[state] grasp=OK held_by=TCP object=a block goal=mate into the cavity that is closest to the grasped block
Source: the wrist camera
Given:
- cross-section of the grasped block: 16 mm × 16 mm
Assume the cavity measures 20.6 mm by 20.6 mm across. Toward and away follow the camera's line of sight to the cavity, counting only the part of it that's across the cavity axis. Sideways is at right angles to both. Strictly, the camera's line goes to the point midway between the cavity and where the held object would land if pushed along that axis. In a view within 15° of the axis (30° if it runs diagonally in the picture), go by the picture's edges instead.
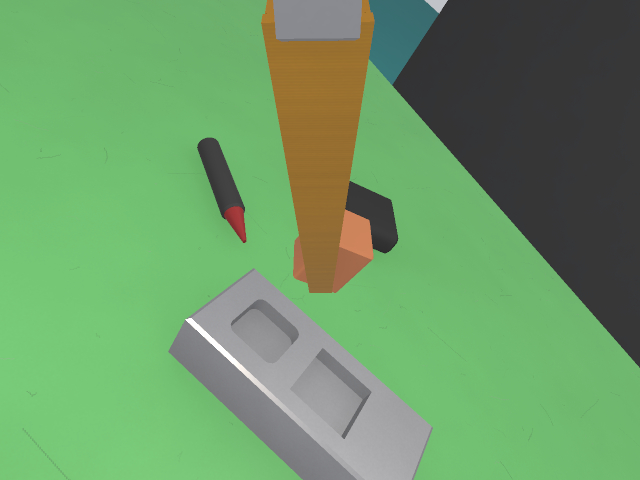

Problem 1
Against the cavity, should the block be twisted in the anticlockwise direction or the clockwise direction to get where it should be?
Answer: clockwise

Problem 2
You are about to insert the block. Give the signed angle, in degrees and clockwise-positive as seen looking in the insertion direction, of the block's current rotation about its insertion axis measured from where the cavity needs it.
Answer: -35°

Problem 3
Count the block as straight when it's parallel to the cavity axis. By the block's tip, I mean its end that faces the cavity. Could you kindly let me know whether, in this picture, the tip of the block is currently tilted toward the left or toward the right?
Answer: The tip is tilted toward the left.

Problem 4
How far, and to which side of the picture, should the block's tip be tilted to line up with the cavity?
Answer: 5° to the right

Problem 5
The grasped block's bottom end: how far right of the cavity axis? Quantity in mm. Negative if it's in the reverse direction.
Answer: +0.5

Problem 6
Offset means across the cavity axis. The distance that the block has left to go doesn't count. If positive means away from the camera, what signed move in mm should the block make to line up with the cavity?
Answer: -4.8 mm

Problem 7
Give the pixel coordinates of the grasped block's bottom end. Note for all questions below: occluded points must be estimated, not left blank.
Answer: [314, 267]

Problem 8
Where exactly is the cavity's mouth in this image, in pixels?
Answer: [266, 329]

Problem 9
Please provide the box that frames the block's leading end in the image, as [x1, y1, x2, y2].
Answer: [293, 242, 334, 292]

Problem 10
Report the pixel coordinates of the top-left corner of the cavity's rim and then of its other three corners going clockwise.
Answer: [226, 325], [261, 296], [302, 333], [271, 367]

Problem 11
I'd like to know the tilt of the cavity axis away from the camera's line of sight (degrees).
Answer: 41

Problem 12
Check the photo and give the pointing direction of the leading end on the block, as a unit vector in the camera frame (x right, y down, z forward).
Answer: [-0.52, 0.57, 0.63]

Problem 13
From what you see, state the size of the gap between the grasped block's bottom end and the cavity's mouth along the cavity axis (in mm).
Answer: 32.1

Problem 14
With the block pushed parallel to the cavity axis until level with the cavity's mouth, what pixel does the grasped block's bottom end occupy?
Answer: [273, 322]

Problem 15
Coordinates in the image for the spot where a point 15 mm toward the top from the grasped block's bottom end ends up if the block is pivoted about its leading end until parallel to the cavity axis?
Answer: [337, 236]
